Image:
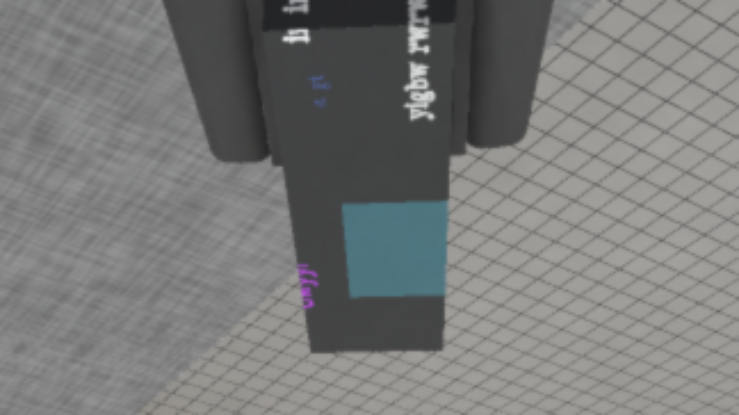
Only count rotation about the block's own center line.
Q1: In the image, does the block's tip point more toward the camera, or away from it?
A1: Away
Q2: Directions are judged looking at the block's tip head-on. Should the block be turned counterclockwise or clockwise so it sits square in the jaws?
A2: Clockwise
